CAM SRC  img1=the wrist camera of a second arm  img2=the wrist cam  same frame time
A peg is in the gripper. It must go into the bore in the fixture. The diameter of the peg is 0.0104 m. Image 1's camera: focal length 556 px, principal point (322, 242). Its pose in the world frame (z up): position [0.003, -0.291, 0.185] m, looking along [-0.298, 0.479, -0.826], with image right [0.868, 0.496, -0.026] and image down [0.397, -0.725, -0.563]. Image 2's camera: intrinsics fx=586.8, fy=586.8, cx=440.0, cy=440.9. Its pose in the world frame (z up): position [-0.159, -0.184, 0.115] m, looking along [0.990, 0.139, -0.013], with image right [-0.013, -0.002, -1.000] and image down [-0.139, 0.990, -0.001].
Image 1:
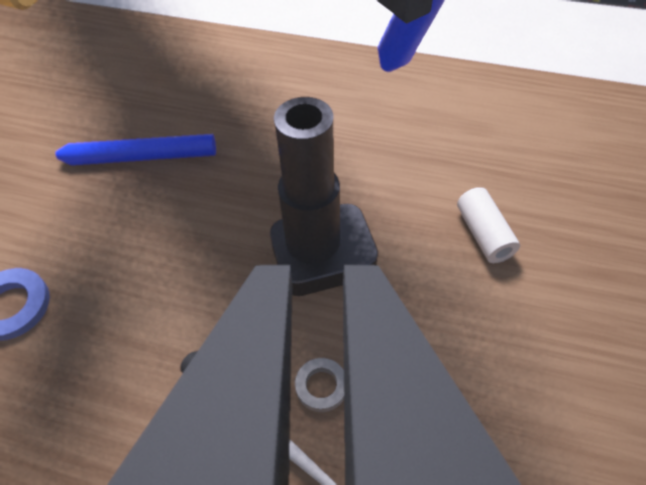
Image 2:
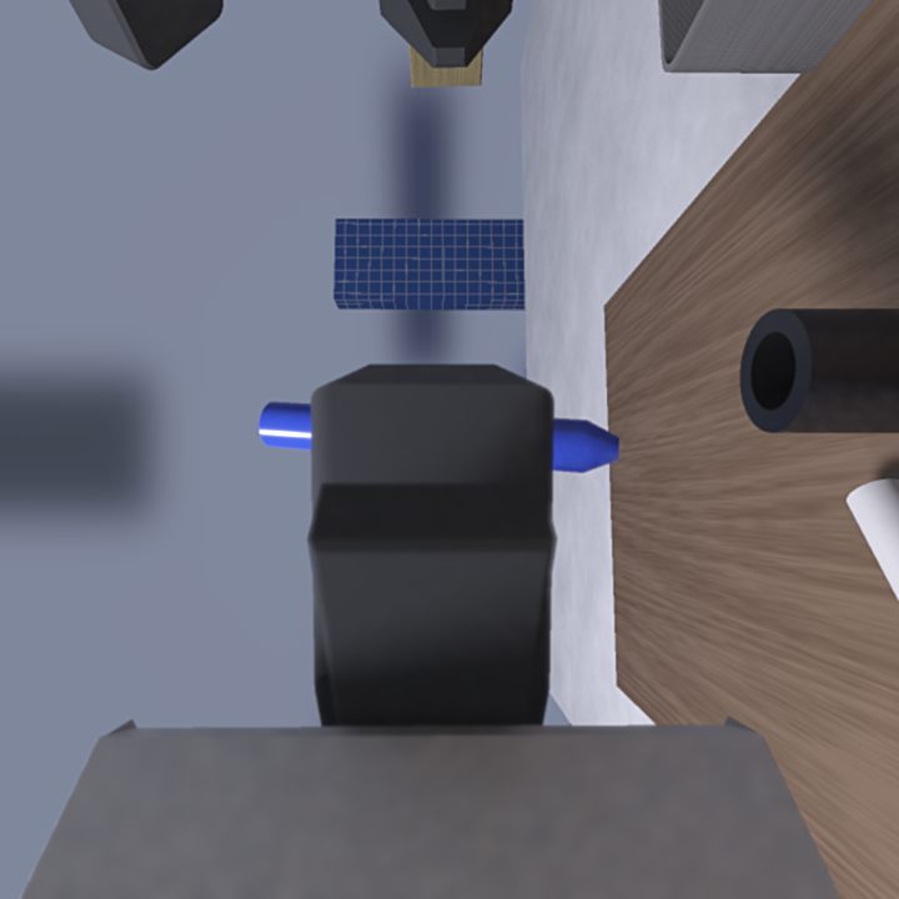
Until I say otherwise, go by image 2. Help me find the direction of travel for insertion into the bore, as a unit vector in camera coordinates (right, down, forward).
[1.00, 0.00, 0.01]
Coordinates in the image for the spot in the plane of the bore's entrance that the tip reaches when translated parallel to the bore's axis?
(703, 449)
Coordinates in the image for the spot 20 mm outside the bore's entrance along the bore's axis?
(640, 371)
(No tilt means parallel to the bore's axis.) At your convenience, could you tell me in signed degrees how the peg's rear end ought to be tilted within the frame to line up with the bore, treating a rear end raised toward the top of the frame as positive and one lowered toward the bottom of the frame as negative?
-3.2°
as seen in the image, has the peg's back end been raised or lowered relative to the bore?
it's been raised.
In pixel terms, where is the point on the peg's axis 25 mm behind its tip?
(489, 439)
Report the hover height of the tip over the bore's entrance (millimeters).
16.2
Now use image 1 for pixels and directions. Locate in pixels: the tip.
(387, 66)
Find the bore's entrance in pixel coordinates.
(303, 116)
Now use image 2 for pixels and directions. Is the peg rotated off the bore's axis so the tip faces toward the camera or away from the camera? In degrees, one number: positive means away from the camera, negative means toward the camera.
-19.1
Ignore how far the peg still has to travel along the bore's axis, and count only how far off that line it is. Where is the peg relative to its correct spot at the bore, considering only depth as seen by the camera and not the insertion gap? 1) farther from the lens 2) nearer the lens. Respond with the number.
1
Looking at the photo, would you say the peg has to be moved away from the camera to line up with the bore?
No
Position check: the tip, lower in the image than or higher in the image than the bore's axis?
lower
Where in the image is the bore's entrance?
(771, 371)
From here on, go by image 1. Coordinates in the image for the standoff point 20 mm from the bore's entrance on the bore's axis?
(299, 63)
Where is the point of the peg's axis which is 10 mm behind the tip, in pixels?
(399, 41)
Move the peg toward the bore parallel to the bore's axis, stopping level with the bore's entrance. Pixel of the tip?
(383, 108)
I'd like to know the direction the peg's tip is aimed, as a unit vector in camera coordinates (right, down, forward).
[-0.25, 0.38, 0.89]
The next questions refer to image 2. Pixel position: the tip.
(618, 448)
